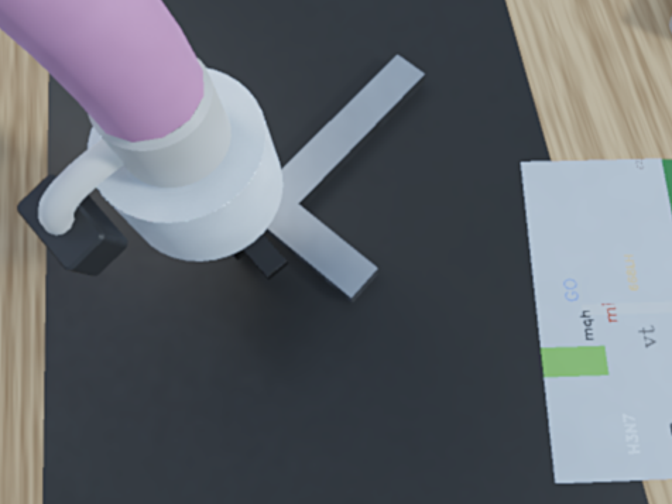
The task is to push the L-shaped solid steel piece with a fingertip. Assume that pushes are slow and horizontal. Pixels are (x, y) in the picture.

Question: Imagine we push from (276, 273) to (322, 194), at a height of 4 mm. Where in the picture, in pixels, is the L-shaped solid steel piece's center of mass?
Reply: (334, 174)

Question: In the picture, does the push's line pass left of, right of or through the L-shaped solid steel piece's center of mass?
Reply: Through it

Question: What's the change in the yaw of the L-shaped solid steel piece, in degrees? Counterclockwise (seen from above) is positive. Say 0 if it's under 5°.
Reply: 0
